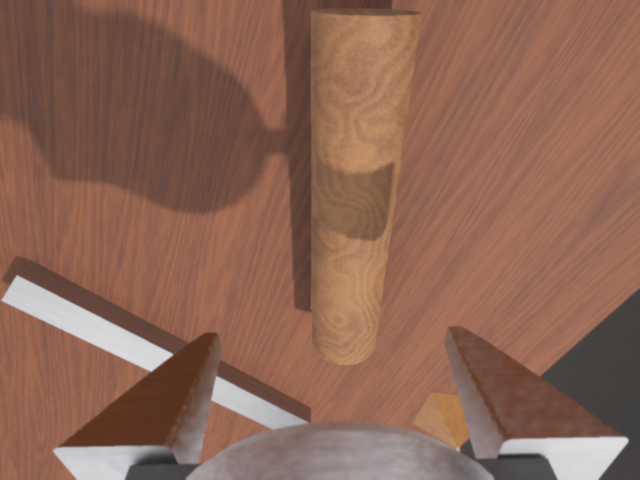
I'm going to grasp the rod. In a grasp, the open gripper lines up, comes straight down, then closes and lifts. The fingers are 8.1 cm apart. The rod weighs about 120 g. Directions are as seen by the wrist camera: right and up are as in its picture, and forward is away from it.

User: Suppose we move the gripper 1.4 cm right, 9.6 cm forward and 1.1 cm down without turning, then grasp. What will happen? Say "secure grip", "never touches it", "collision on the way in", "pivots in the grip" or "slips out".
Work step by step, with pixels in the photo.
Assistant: Open fingertips: (284, 317) and (417, 313)
Their height above the table: 0.9 cm
Way in: clear.
The fingers overlap it by 3.0 cm from their tips.
Width at the pads: 3.8 cm
Once gripped, the pads press on it head-on.
Weight: about 120 g
Center of mass: (351, 218), 7.5 cm horizontally from the middle of where it's gripped
The pads can hold that.
Answer: secure grip

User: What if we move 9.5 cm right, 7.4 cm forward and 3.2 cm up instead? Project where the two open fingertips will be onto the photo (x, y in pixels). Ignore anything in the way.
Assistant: (425, 247) and (572, 243)

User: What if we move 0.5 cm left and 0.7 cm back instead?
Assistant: (201, 346) and (438, 340)

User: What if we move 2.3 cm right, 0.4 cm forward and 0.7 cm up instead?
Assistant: (285, 320) and (505, 314)

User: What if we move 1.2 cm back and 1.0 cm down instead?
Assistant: (210, 380) and (457, 374)

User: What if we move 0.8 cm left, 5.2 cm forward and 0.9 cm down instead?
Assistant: (231, 331) and (394, 327)
